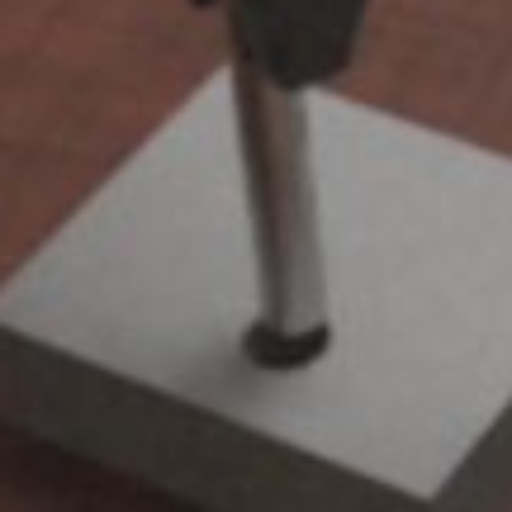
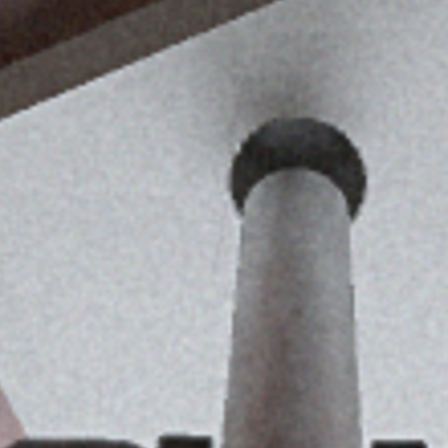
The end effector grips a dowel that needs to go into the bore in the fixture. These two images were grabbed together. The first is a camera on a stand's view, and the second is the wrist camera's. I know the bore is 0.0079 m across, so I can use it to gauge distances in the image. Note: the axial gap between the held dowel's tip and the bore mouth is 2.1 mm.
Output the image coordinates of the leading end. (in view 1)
(296, 316)

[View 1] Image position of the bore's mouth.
(286, 338)

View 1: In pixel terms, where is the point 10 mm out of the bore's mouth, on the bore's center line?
(276, 256)

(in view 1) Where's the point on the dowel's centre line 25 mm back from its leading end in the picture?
(270, 104)

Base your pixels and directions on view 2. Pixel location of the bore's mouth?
(297, 182)

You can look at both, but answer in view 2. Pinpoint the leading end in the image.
(295, 213)

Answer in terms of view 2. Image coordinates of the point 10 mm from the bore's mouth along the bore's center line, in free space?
(296, 247)

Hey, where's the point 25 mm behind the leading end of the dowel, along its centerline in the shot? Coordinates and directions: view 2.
(292, 412)

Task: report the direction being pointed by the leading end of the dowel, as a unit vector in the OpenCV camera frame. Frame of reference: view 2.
[0.01, -0.31, 0.95]

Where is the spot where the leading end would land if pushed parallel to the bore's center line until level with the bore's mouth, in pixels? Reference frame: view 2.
(296, 201)

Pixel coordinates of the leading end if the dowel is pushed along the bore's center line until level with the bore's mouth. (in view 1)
(298, 333)

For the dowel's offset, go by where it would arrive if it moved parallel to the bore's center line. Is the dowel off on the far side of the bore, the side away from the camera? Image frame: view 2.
Yes

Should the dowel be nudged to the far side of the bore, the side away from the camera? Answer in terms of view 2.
No

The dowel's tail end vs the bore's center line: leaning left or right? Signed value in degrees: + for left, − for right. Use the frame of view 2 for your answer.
0

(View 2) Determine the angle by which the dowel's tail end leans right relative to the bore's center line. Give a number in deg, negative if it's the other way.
0
